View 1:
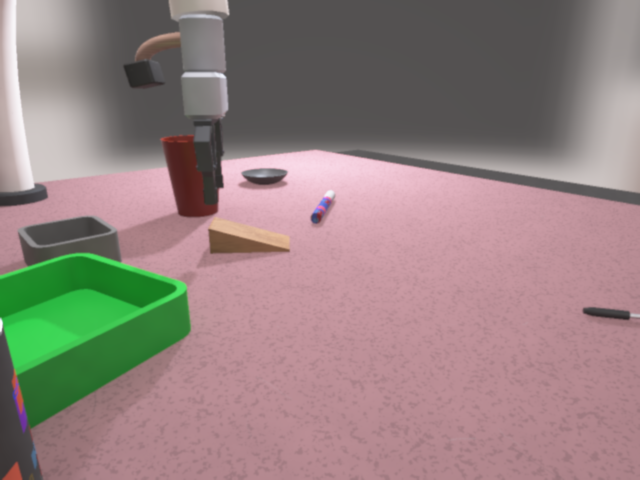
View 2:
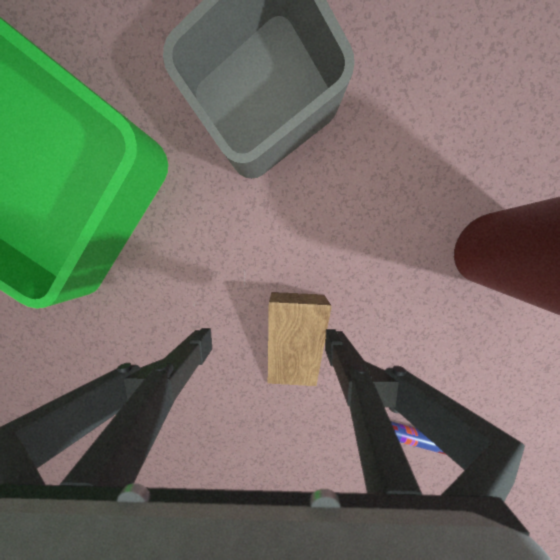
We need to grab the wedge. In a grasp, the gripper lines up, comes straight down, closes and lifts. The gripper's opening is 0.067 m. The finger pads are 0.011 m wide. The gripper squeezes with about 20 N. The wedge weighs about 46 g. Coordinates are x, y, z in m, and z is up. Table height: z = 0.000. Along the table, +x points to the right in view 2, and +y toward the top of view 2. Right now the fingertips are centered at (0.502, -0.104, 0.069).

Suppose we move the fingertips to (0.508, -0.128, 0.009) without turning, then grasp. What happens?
A finger hits the wedge on the way in.

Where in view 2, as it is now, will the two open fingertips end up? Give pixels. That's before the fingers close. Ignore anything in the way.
(243, 330) and (318, 331)

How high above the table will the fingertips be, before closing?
0.009 m

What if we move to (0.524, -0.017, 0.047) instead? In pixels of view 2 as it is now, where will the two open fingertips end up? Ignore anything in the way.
(251, 191) and (361, 190)

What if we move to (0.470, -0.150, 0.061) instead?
(174, 393) and (272, 394)
